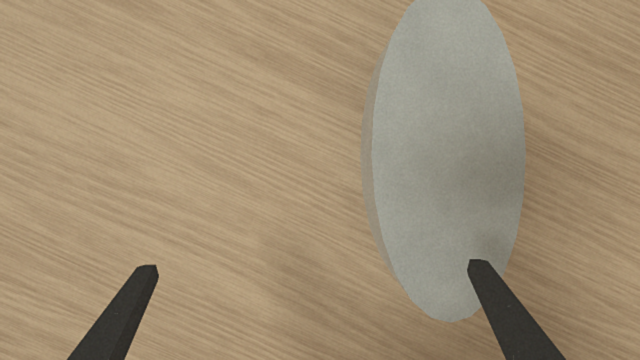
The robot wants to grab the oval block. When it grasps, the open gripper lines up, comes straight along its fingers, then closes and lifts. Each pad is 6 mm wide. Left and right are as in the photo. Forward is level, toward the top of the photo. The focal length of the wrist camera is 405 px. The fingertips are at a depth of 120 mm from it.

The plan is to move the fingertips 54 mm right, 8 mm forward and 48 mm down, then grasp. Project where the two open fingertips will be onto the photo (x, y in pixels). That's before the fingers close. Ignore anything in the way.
[332, 222] and [552, 219]

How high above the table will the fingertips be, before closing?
32 mm

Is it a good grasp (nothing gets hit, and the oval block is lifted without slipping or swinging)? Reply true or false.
true
